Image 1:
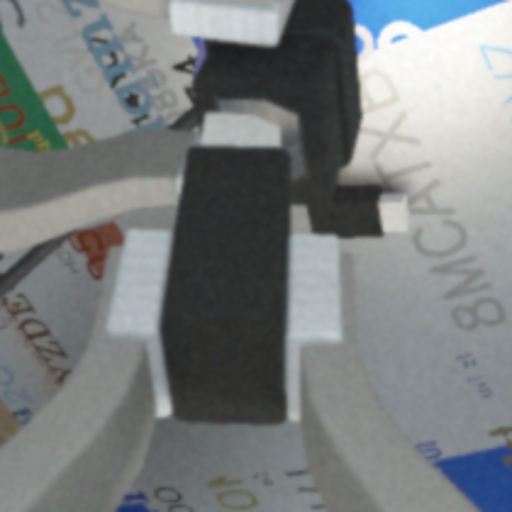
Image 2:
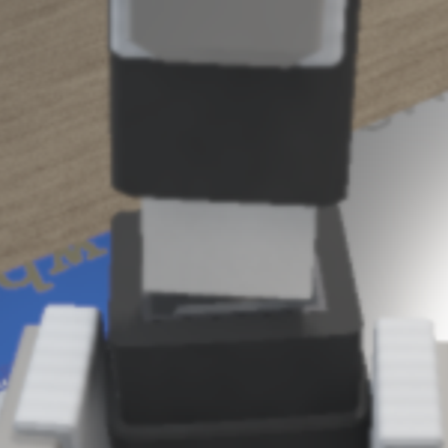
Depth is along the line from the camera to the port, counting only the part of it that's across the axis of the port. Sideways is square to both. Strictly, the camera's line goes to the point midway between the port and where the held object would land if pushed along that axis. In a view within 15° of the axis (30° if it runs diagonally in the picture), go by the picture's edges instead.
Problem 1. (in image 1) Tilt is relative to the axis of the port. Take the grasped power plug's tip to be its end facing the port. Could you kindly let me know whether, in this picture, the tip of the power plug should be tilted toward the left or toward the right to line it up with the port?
The tip should be tilted toward the right.

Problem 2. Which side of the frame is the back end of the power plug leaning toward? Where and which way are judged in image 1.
Right

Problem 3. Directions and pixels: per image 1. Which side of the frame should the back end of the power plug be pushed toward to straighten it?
Left

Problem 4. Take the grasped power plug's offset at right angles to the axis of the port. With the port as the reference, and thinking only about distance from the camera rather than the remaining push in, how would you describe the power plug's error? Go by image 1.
Further from the camera than the target

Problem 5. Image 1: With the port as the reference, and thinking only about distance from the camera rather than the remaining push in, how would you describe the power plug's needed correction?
Closer to the camera

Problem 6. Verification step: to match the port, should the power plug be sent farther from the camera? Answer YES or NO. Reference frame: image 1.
NO

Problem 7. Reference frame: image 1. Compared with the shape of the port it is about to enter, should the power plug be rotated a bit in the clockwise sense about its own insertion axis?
No

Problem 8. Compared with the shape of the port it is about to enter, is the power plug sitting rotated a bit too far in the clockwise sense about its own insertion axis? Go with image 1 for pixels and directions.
Yes

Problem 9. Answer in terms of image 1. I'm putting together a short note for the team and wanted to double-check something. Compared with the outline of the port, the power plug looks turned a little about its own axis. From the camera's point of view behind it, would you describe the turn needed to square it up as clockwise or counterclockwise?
Counterclockwise

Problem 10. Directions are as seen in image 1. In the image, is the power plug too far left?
Yes

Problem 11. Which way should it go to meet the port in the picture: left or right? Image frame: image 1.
Right

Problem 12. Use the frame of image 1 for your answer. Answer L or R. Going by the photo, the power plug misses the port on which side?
L
